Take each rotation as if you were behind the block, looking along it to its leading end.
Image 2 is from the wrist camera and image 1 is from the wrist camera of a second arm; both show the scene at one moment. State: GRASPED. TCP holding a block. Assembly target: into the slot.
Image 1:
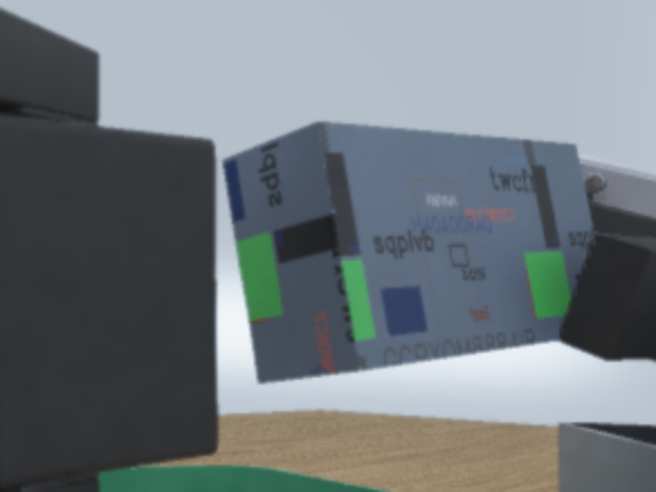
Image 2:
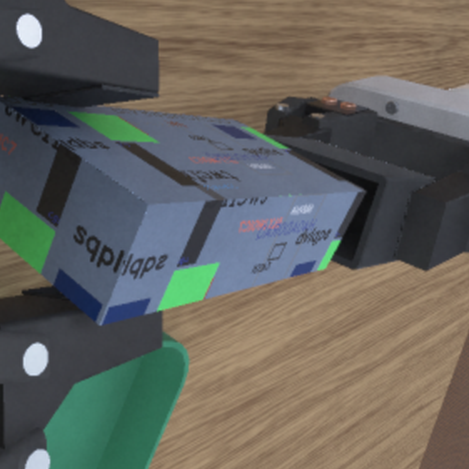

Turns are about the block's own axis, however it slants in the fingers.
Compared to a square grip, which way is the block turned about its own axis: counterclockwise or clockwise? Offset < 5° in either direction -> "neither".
clockwise
